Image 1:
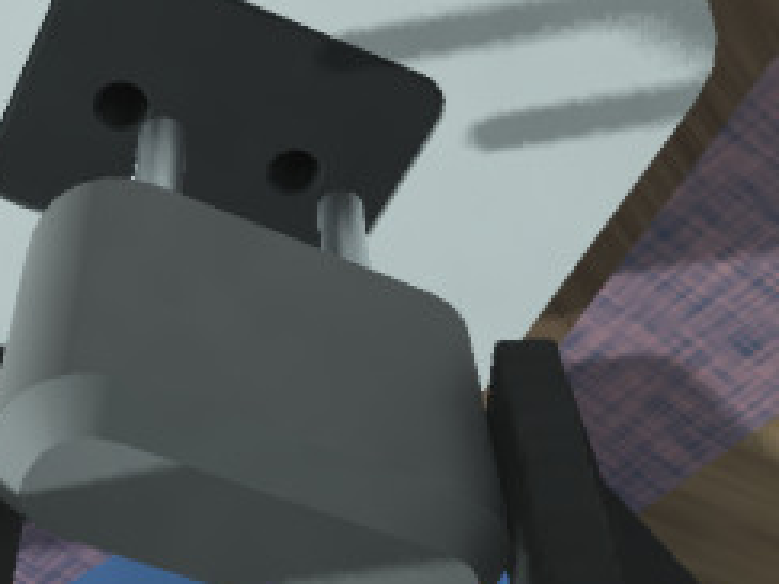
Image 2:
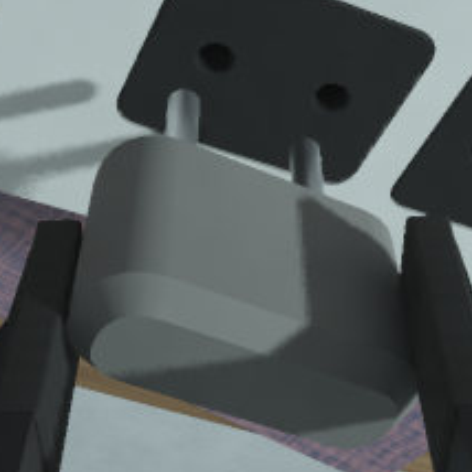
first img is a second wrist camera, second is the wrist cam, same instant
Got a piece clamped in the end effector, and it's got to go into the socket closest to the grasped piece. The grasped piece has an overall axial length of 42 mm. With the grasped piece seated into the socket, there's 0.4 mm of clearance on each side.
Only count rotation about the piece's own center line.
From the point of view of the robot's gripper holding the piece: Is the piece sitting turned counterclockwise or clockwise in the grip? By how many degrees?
Clockwise, 27.4°
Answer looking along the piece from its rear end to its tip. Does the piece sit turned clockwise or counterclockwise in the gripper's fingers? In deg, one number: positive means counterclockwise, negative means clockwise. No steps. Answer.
-27.4
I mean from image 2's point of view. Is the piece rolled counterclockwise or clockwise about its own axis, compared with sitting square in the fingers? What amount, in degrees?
Clockwise, 27.4°
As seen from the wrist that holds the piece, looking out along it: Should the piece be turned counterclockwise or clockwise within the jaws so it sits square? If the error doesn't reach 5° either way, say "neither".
Counterclockwise
